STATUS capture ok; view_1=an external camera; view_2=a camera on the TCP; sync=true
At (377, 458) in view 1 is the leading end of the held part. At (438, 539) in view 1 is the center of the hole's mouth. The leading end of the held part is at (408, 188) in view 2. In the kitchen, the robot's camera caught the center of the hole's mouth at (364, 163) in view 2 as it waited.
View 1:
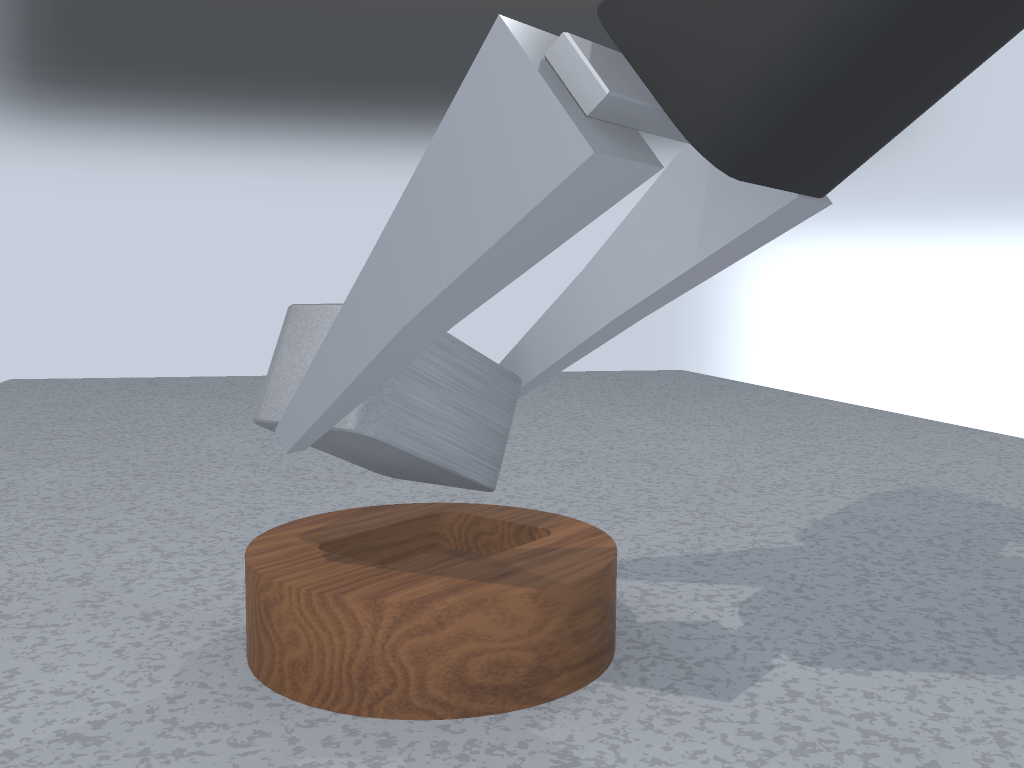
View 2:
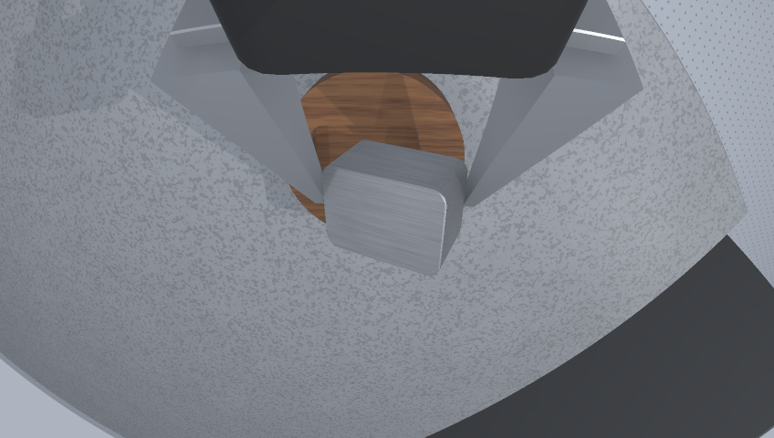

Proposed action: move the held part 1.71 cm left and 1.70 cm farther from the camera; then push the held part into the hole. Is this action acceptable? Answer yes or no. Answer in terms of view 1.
No. That move goes the wrong way. Tilt the held part's rear end 15° left and 19° closer to the camera, pivoting on its leading end. Shift the held part 1.71 cm right and 1.70 cm farther from the camera. Then slide it straight in.
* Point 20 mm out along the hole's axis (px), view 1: (438, 471)
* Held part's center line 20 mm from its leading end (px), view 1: (396, 388)
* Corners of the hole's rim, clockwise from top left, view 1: (307, 547), (445, 509), (560, 531), (429, 577)
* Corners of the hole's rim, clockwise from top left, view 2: (310, 125), (419, 126), (415, 199), (316, 197)
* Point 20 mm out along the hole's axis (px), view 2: (361, 179)
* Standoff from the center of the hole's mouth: 2.70 cm
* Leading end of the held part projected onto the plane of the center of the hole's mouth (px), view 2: (407, 165)
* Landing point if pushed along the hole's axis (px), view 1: (377, 556)
